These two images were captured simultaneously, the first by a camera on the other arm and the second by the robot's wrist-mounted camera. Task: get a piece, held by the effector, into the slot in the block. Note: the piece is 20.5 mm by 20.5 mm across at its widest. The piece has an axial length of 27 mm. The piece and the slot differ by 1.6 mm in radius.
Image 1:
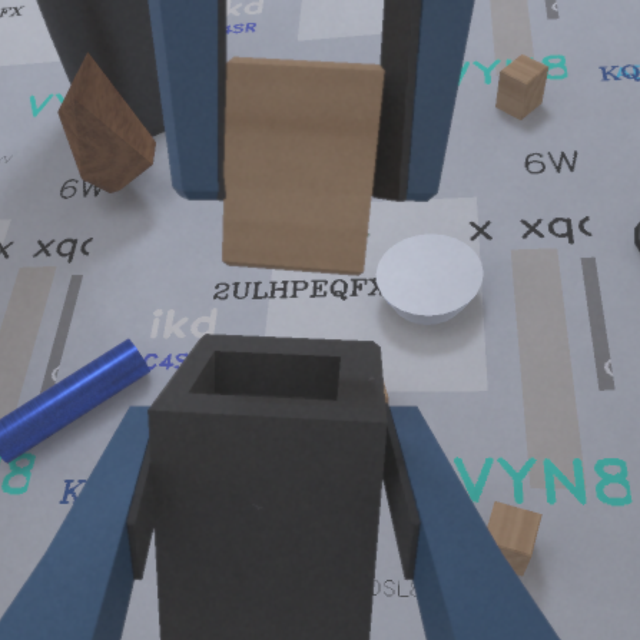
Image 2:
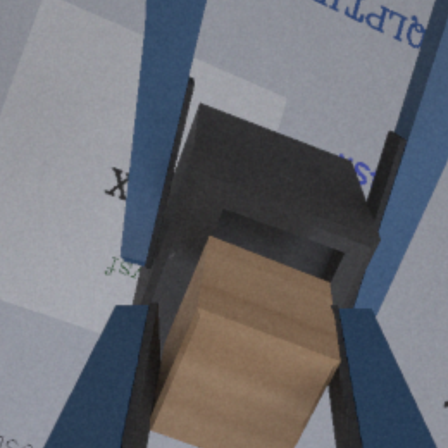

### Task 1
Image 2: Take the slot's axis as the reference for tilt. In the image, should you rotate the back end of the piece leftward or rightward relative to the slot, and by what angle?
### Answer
Rightward, 2.1°

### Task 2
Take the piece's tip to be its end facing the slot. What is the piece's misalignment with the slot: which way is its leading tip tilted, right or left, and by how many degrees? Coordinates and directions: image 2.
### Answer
Right, 2.1 degrees

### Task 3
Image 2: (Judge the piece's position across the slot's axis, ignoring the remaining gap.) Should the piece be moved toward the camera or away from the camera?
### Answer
away from the camera

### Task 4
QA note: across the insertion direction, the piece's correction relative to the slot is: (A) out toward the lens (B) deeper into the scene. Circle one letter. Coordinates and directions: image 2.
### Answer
B

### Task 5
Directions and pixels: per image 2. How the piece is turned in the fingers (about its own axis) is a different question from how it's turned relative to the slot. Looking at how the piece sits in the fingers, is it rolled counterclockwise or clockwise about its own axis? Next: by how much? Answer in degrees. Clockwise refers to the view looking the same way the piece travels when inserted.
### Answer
21.4 degrees clockwise
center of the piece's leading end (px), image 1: (298,259)
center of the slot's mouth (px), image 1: (270,373)
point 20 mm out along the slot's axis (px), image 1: (271,255)
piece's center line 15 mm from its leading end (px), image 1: (305,157)
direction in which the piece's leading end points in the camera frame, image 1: [-0.05, 0.92, 0.40]
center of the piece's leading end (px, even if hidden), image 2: (245,311)
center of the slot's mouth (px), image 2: (260,286)
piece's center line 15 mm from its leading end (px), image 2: (243,355)
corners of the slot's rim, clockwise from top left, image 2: (223,208), (345,252), (294,358), (179,319)
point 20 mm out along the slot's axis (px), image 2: (263,337)
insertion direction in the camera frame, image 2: [-0.01, -0.48, 0.88]
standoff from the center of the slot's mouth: 20.1 mm
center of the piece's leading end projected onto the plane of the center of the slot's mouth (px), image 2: (244,261)
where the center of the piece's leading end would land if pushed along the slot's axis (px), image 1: (295,381)

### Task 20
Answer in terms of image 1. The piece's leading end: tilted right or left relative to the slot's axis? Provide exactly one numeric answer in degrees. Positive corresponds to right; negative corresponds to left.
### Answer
-2.2

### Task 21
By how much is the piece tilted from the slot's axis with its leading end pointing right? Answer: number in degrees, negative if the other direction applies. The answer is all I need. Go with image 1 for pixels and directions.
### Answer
-2.2
